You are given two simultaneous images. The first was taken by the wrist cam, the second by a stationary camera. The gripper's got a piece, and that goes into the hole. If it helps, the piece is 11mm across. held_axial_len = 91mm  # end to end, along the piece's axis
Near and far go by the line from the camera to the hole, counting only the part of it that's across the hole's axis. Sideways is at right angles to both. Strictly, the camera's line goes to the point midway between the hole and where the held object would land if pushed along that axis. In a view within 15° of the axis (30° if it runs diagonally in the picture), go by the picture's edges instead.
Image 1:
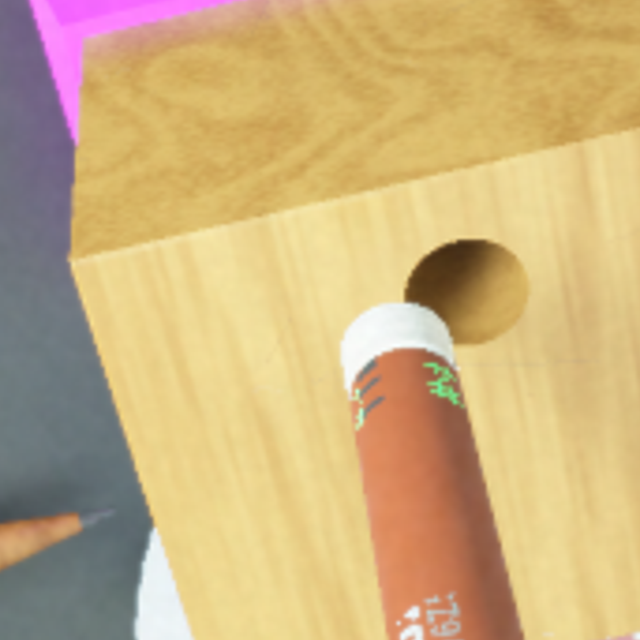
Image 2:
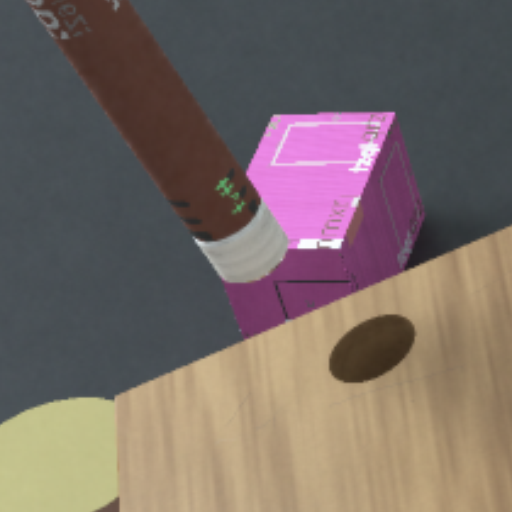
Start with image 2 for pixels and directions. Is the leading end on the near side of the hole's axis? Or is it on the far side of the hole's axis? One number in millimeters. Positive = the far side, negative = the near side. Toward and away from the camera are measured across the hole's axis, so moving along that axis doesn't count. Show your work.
Image 2: leading end at (257, 260), hole at (371, 348)
Image 1: leading end at (395, 344), hole at (466, 293)
Let g be the gap along the axis, d the offset away from image 2's camera, and s the offset to the right in image 2
s ≈ -6.7 mm
In image 2 it looks 18.9 mm out along the axis: 0.82 g + 0.58 d + 0.01 s = 18.9
In image 1 it looks 2.9 mm out along the axis: 0.52 g - 0.84 d - 0.17 s = 2.9
Solving: g = 17.1 mm, d = 8.5 mm
Answer: 8.5
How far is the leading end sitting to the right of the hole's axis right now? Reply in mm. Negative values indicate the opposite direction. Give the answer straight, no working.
-6.7
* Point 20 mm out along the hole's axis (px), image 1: (495, 392)
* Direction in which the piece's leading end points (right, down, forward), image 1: [0.00, -0.53, 0.85]
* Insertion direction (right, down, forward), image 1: [0.00, -0.52, 0.85]
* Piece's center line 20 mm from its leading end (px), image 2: (186, 157)
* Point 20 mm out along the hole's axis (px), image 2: (306, 248)
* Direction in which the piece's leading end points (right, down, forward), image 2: [0.32, 0.62, 0.72]
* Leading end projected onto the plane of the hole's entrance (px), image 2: (313, 344)
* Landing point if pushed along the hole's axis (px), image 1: (377, 261)
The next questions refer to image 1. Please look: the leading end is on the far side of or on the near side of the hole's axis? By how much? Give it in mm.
Near side, 6.7 mm
